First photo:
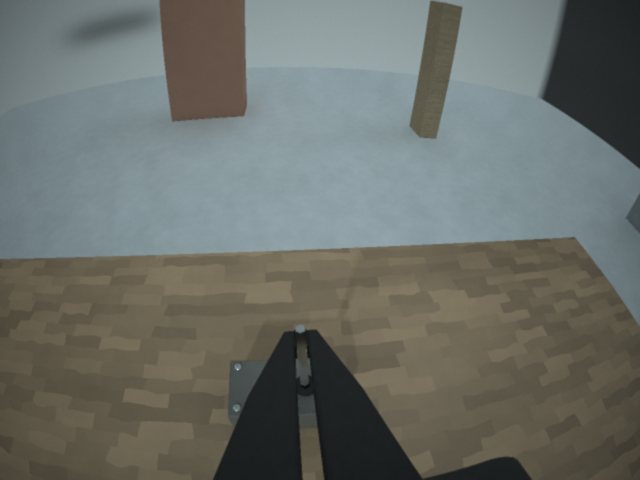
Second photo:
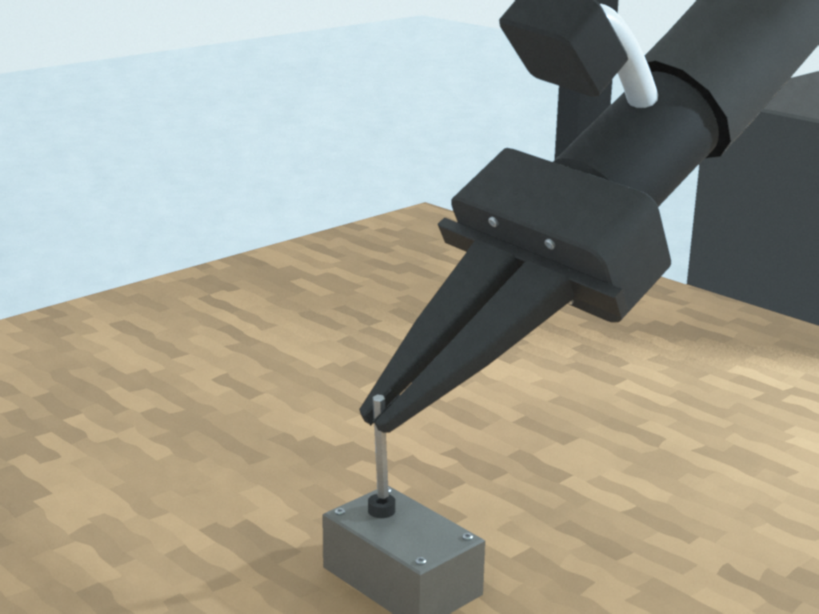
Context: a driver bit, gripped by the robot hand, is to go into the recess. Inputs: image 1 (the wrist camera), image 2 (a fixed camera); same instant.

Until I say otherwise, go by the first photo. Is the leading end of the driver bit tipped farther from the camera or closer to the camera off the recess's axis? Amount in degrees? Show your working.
If it were straight, the driver bit would be seen about 24° from end-on
It's seen about 30° from end-on
Its tail end leans 30 - 24 = 6° farther from the camera, so its leading end points closer to the camera
Final answer: Closer, 6°

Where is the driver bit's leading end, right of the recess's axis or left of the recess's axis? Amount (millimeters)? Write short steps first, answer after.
Leading end at (304, 382), recess at (305, 383)
Gap along the axis ≈ 2.6 mm
Pushed straight in, it lands at (304, 384)
Its miss has a component of 1.0 px left
Scale that way ≈ 1.71 px/mm
Offset = 1.0 / 1.71 = 0.6 mm
Final answer: Left, 0.6 mm

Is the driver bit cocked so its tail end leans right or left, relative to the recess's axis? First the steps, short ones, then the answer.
Leading end at (304, 382)
50 mm back along its center line: (300, 329)
If it were straight, that would be at (306, 338)
The difference has a component of 6.6 px left
At about 2.16 px/mm, that's 6.6 / 2.16 = 3.1 mm
Its tail end leans asin(3.1 / 50) = 4° that way, so its leading end points right
Final answer: Left
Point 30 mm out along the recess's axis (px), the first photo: (306, 360)
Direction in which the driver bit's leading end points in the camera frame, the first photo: [0.00, 0.81, 0.59]
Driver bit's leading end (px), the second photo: (382, 495)
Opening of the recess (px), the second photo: (381, 500)
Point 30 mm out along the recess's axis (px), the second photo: (382, 440)
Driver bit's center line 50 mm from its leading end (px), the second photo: (378, 399)
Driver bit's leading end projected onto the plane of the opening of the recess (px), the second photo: (382, 500)

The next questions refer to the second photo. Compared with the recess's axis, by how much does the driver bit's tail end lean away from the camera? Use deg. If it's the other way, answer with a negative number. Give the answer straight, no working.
-6
